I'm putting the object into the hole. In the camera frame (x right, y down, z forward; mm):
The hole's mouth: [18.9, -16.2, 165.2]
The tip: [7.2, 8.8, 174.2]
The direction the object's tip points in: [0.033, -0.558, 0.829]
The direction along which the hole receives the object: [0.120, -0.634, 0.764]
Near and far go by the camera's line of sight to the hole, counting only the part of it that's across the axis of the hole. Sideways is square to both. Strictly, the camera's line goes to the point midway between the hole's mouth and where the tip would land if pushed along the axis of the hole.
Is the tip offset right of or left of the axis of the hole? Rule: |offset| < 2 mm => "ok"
left
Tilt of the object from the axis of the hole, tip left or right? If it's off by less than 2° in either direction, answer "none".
left
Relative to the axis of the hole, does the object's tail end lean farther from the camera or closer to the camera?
closer
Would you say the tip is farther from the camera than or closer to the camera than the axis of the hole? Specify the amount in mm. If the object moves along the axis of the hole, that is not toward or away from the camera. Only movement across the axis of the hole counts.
25.3 mm farther
